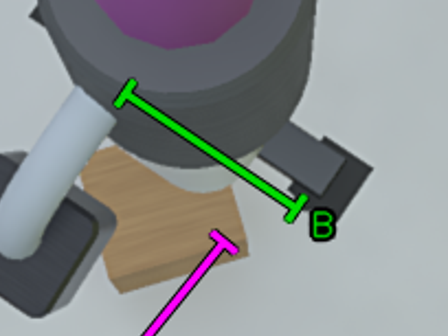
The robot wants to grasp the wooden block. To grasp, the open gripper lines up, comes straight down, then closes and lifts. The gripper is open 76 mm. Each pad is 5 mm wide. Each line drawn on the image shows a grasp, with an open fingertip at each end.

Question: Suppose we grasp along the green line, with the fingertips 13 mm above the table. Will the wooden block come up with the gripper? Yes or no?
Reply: No
